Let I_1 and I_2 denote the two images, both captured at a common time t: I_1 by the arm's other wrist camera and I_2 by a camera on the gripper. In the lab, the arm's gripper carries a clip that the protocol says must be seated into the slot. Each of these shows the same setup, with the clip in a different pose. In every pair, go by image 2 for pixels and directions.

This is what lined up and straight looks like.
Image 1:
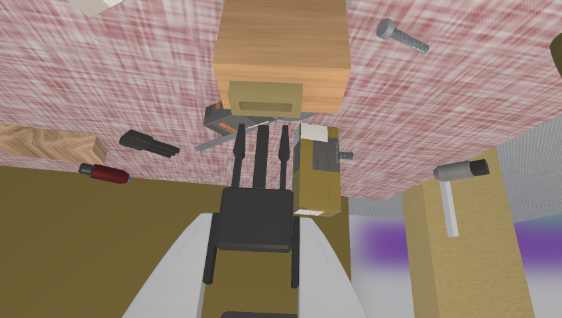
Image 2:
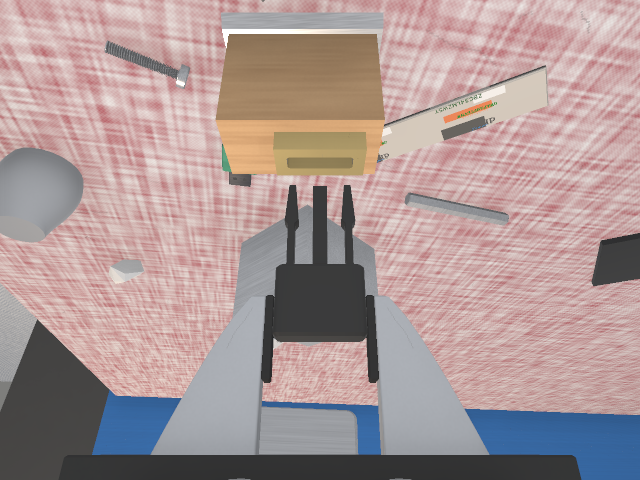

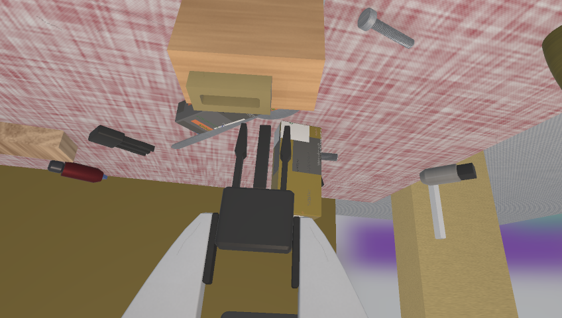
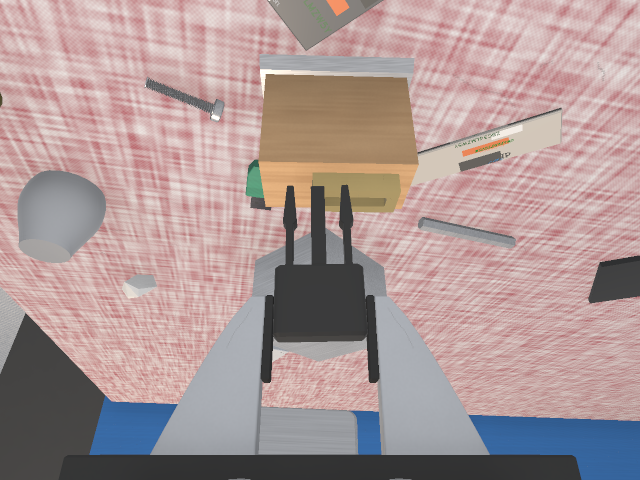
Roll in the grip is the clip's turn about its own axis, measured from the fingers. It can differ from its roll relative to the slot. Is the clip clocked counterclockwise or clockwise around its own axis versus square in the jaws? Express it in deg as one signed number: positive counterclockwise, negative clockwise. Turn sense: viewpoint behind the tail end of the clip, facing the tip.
0

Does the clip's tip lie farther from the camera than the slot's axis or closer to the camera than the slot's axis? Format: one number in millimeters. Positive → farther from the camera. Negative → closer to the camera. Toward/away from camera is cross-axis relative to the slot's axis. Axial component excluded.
-14

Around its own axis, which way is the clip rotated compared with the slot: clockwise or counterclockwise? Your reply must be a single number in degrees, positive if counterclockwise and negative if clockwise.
2
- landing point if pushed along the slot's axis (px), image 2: [317, 182]
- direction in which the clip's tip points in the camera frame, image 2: [-0.02, -0.89, 0.46]

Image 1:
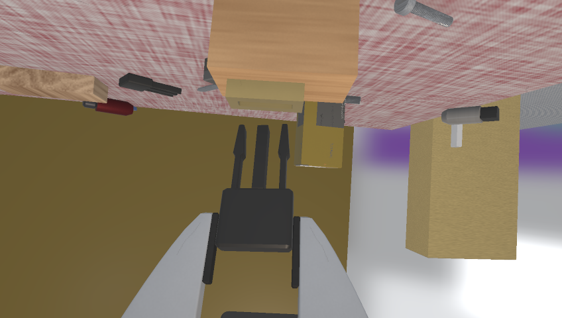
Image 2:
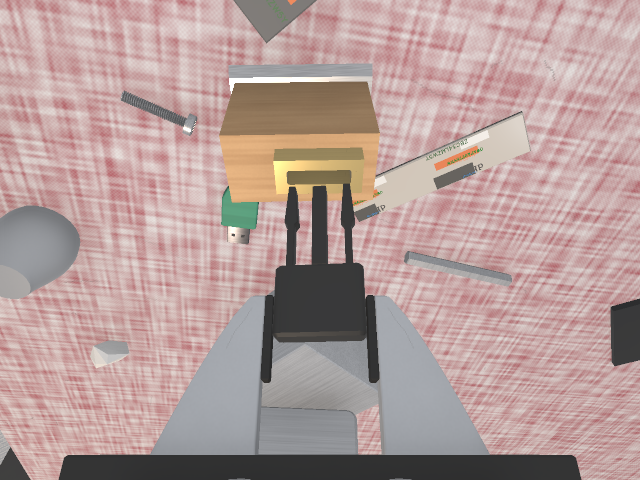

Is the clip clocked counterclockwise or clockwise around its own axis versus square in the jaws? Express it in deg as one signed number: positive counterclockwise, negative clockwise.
6

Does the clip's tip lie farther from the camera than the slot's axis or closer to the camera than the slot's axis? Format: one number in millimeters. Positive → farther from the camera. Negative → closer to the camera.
-2

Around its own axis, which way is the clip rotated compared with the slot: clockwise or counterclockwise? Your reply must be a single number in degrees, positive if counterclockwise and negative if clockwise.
6
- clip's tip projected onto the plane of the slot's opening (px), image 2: [319, 173]
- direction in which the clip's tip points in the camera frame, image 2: [0.00, -0.89, 0.46]

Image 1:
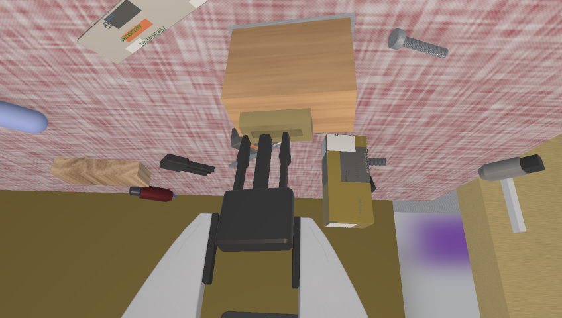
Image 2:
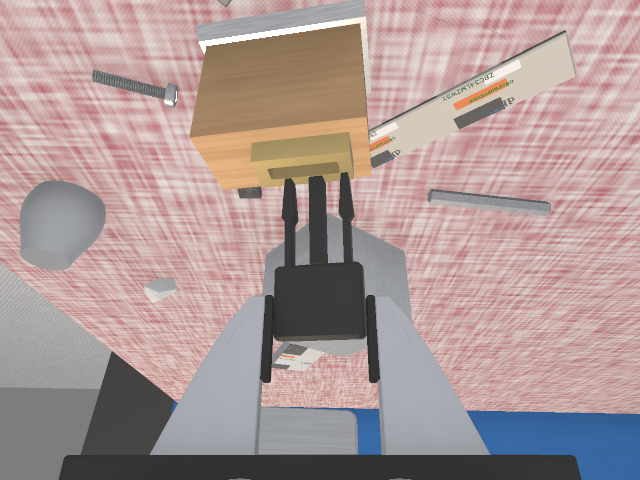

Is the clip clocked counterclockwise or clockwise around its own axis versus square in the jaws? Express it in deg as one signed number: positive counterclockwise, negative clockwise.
12

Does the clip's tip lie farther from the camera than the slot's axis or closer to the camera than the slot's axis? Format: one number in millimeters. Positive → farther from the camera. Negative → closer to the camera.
1

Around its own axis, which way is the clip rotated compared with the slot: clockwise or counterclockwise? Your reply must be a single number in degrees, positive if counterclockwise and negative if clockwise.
2
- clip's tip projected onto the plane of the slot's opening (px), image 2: [317, 172]
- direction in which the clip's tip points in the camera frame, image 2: [-0.02, -0.96, 0.29]

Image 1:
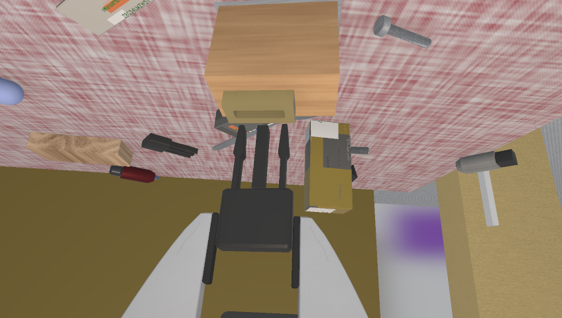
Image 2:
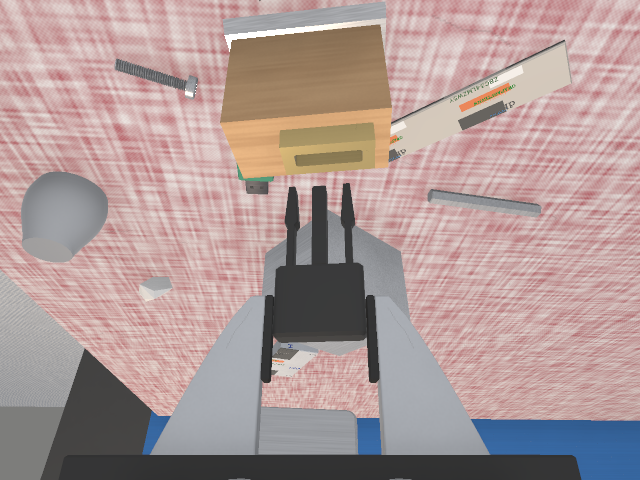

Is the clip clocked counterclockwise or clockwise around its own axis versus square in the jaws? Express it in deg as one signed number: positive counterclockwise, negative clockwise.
7

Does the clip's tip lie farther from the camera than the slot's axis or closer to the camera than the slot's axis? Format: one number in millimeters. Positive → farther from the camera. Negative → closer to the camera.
4

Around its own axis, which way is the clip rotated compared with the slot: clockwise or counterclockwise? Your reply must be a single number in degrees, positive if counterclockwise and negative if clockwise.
1
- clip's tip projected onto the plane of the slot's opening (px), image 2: [319, 166]
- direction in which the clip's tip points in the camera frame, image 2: [0.00, -0.89, 0.46]

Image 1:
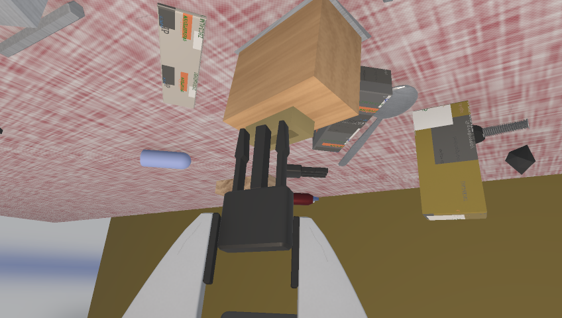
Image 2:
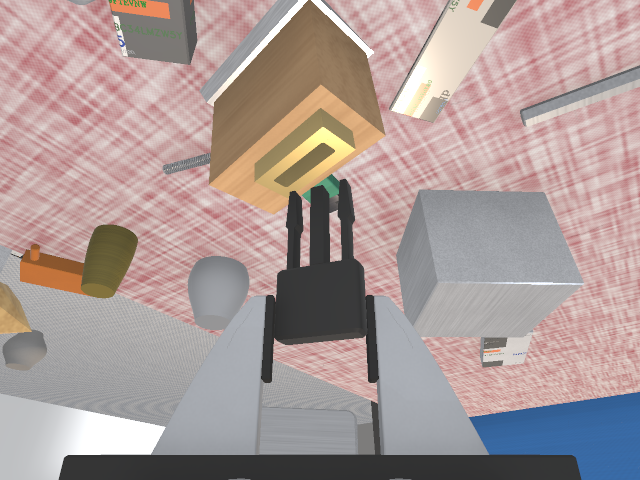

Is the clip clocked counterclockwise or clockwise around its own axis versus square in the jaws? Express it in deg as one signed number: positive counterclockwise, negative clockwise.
23

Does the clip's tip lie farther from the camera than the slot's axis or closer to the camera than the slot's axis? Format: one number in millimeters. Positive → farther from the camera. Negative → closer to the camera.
11

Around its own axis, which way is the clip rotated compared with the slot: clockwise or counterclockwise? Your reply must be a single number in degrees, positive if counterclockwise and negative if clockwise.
-22
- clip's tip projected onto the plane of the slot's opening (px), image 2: [319, 186]
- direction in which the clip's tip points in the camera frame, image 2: [0.00, -0.89, 0.46]
